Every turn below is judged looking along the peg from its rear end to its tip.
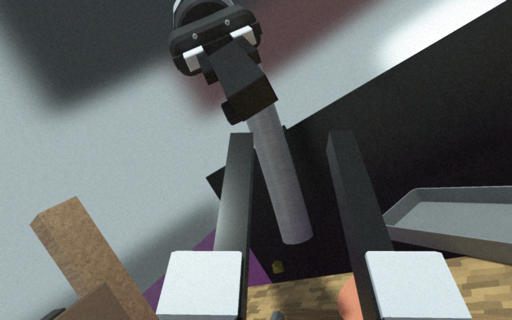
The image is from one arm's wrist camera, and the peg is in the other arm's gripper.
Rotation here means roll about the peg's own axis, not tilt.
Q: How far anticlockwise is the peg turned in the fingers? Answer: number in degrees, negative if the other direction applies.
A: -10
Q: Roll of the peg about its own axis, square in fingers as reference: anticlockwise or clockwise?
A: clockwise
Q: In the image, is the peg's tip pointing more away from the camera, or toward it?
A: toward
